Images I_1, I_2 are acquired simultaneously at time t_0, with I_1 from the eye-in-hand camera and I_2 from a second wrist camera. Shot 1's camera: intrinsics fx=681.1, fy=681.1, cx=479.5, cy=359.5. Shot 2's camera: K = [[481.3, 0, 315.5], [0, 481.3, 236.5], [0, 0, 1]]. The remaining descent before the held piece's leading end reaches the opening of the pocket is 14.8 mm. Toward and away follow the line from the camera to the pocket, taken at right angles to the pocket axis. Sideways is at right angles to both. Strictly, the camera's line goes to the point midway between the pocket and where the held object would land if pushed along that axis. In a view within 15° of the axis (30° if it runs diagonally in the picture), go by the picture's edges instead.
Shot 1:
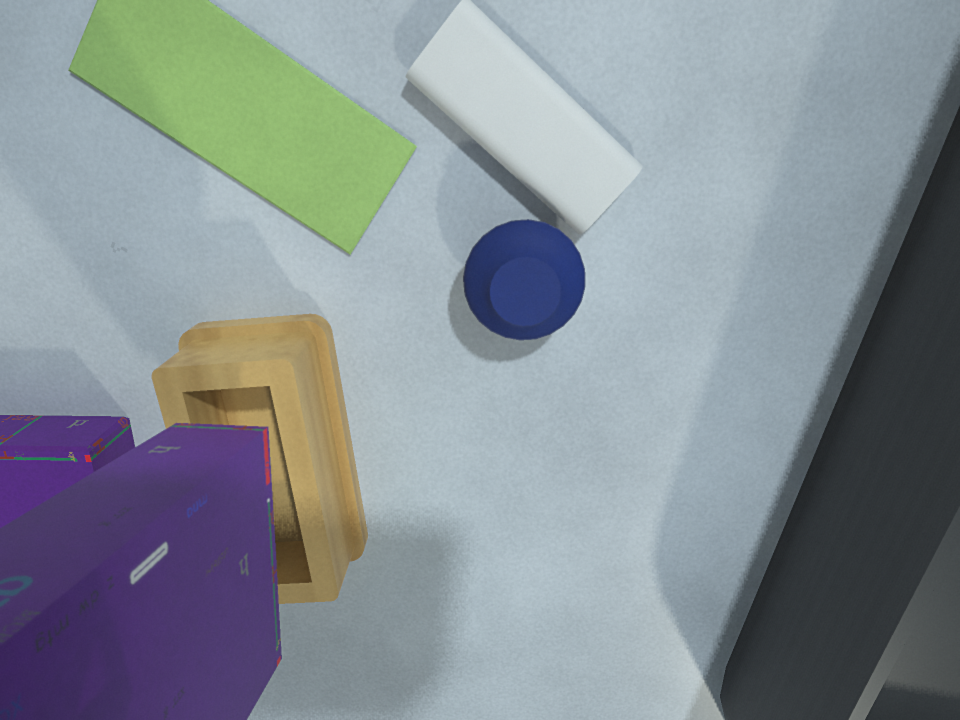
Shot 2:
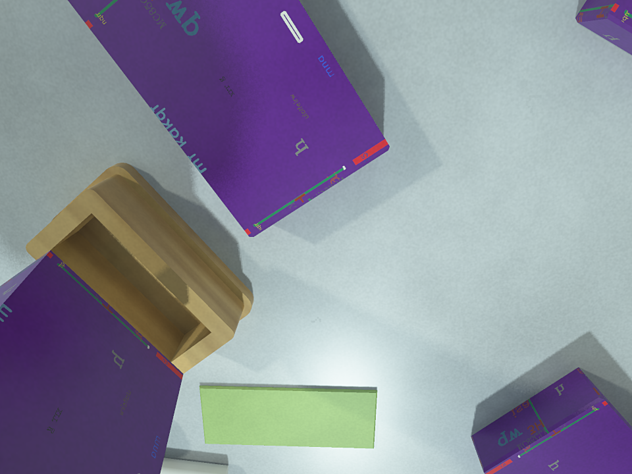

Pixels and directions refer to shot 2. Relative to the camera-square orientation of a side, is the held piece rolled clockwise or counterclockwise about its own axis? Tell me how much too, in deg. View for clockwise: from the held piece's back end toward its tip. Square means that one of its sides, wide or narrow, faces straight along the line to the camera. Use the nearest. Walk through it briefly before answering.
Across its tip, its midline runs from (28, 269) to (157, 384)
Square to the camera, that would run from (7, 295) to (179, 363)
So it's rolled about 25° clockwise
=> 25 degrees clockwise

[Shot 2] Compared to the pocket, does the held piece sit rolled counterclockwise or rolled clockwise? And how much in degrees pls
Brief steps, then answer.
Across its tip, its midline runs from (28, 269) to (157, 384)
Matched to the pocket, that would run from (22, 274) to (163, 380)
So it's rolled about 5° clockwise
=> 5 degrees clockwise

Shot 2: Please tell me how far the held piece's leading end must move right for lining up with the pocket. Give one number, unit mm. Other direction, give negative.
0.4

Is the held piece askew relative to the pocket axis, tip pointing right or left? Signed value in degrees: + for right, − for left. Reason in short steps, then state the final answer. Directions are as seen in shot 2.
Tip at (98, 331)
30 mm back along its center line: (37, 446)
If it were straight, that would be at (10, 434)
The difference has a component of 28.8 px right
At about 6.54 px/mm, that's 28.8 / 6.54 = 4.4 mm
Its back end leans asin(4.4 / 30) = 8° that way, so its tip points left
=> -8

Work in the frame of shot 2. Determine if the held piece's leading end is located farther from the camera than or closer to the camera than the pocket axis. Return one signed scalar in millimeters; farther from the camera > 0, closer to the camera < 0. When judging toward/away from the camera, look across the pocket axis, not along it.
2.5

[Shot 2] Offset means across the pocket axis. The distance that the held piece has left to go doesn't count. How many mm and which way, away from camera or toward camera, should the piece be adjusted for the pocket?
2.5 mm toward the camera.
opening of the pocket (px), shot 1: (250, 492)
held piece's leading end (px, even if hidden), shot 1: (233, 542)
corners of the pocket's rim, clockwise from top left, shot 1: (182, 392), (269, 385), (312, 582), (233, 586)
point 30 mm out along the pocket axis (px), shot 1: (173, 611)
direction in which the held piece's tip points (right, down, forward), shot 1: [0.09, -0.22, 0.97]
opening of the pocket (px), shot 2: (132, 292)
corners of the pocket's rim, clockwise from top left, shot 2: (49, 250), (91, 213), (211, 332), (169, 363)
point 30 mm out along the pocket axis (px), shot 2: (69, 368)
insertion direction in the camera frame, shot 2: [0.03, -0.36, 0.93]
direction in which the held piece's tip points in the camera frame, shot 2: [-0.09, -0.43, 0.90]
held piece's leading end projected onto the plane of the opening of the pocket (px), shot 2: (125, 298)
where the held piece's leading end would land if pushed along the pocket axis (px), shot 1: (264, 491)
